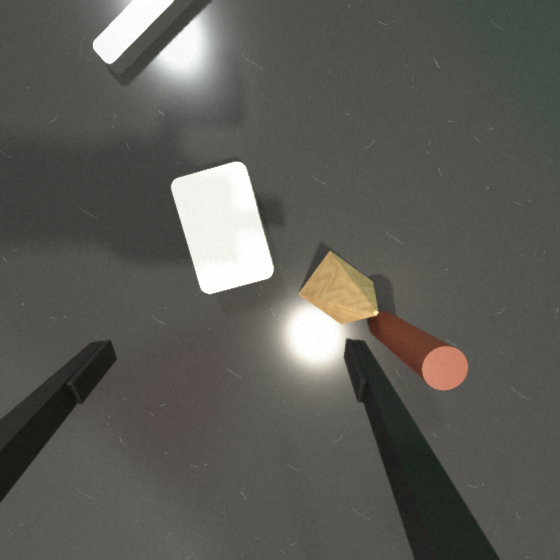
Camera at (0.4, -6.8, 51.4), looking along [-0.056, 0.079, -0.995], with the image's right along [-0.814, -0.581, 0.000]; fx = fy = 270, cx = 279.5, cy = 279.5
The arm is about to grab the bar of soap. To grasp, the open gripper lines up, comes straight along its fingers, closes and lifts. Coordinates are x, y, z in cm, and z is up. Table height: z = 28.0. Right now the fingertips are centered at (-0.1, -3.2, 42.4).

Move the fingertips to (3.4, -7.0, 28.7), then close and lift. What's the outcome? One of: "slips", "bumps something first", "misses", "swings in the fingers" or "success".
bumps something first

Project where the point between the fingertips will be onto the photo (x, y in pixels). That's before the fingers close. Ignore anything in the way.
(251, 230)

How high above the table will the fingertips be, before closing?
0.7 cm

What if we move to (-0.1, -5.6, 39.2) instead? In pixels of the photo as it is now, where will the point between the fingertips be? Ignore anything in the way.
(273, 281)

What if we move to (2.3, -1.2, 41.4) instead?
(154, 344)

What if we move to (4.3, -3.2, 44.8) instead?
(62, 281)

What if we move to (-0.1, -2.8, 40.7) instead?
(231, 341)

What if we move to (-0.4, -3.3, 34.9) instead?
(257, 307)

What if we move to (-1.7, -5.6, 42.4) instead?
(308, 319)

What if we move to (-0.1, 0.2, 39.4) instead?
(200, 383)

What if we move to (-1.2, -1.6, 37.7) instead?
(246, 353)
